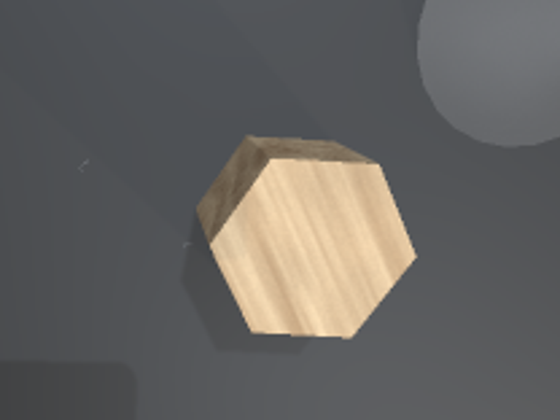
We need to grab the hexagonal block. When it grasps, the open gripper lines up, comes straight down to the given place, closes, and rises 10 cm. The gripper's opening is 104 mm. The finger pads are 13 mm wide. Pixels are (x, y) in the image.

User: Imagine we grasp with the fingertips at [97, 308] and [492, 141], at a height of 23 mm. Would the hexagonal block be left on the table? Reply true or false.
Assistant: false
